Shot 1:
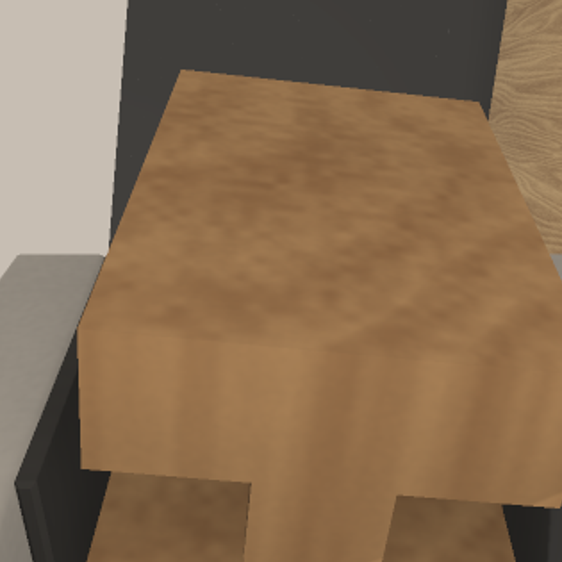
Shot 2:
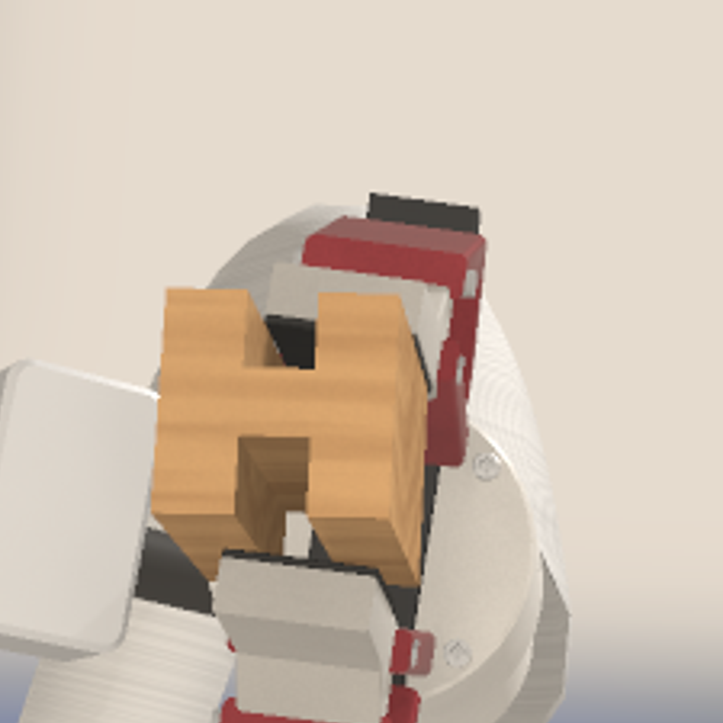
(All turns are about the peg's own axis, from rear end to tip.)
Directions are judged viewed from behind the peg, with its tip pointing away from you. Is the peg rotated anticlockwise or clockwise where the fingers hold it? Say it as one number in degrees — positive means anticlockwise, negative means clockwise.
-6.4
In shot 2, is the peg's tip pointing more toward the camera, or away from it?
Toward
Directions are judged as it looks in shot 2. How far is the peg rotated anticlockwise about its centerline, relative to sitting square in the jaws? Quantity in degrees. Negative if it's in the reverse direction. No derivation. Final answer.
6.4
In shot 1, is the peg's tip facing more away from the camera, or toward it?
Away
